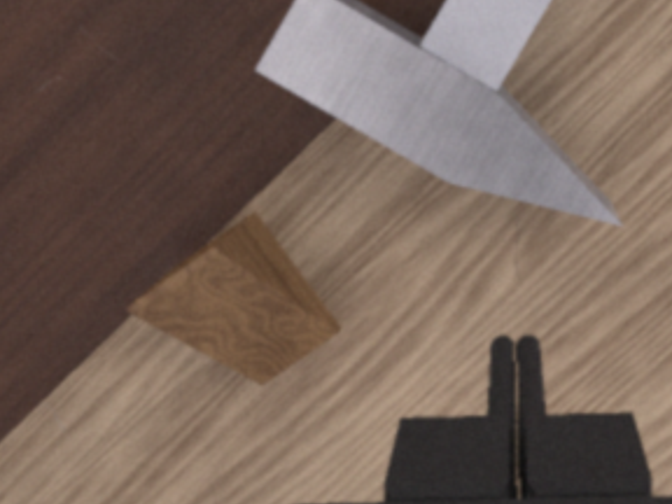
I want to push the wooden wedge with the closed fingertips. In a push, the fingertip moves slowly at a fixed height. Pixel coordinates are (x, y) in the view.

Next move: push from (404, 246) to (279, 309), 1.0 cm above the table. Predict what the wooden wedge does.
It slides, and turns clockwise by about 25° (seen from above).

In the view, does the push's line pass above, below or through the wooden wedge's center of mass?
Below it
